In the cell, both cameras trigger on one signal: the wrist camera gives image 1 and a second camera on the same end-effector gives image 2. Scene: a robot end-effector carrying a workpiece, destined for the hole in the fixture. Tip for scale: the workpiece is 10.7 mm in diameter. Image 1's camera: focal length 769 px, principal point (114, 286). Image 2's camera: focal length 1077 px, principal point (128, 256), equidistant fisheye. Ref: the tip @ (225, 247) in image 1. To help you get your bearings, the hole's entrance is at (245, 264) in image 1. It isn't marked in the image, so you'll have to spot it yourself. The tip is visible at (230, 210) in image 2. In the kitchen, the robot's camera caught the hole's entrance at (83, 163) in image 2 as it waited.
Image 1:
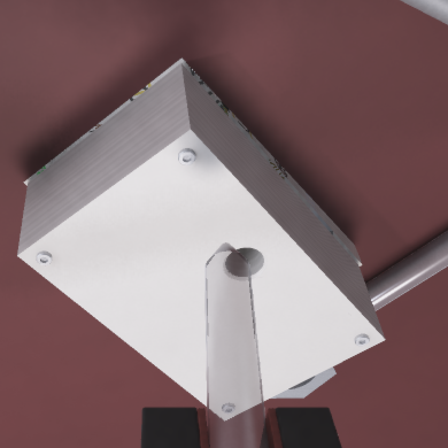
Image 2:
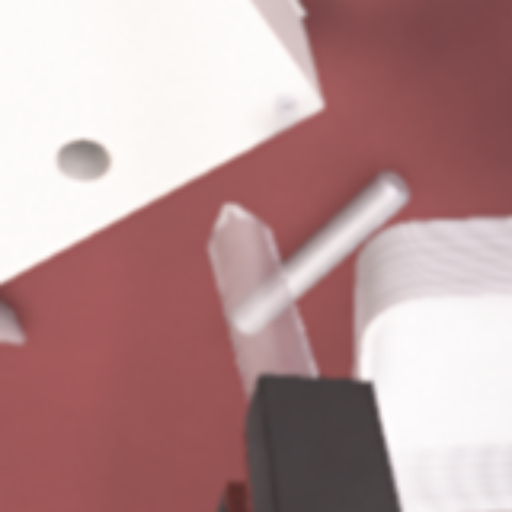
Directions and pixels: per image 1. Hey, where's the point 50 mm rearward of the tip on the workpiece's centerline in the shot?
(234, 392)
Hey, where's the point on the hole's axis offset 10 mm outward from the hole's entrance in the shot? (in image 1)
(249, 287)
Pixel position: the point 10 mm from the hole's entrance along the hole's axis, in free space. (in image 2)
(81, 195)
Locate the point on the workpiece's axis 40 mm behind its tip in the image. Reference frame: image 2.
(277, 367)
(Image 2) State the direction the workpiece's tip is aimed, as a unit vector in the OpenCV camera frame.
[-0.10, -0.61, 0.78]
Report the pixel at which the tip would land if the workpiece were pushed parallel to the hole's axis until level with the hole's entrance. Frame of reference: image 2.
(221, 131)
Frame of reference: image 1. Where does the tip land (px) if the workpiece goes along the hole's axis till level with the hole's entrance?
(216, 190)
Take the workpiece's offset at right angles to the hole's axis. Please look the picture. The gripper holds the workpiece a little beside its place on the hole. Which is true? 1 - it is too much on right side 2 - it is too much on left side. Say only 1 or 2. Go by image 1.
2
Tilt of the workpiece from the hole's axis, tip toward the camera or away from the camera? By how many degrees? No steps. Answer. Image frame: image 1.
Away, 6.3°
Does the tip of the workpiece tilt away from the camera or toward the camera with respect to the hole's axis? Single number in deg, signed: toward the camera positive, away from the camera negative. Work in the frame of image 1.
-6.3
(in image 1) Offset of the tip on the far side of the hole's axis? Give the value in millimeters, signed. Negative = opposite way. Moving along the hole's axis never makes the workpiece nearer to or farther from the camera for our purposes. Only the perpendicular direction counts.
-27.6
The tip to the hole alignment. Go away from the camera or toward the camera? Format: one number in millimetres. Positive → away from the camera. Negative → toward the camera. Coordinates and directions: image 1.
27.6
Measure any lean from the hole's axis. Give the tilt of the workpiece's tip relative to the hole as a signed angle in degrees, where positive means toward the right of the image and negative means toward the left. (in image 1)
+3.3°
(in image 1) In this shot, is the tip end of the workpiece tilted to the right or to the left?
It's tilted to the right.
